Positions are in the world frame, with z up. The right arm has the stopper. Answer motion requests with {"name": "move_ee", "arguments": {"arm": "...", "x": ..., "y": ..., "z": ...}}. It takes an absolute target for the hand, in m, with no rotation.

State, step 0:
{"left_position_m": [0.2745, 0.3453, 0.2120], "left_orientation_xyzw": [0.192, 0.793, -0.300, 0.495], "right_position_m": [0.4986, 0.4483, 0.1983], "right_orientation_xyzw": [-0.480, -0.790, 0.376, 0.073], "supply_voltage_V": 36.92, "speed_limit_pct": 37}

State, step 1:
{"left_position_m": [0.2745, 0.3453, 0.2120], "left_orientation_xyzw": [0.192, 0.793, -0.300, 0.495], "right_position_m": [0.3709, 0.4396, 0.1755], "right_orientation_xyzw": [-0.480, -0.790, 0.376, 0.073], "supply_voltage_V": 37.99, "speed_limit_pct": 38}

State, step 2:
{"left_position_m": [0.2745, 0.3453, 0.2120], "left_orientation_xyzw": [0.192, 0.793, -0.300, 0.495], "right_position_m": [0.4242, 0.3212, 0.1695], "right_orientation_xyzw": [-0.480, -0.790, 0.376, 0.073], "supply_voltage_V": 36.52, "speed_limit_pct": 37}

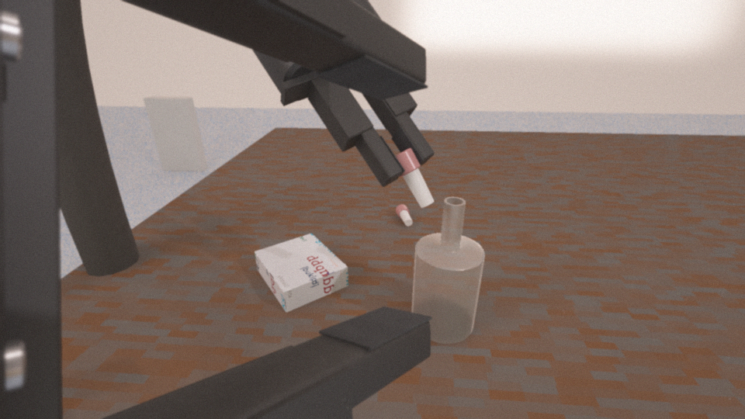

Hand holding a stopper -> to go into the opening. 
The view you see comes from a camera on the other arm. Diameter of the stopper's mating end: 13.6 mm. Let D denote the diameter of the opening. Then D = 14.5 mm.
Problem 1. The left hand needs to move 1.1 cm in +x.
{"name": "move_ee", "arguments": {"arm": "left", "x": 0.2855, "y": 0.3453, "z": 0.2120}}
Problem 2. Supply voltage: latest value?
36.52 V
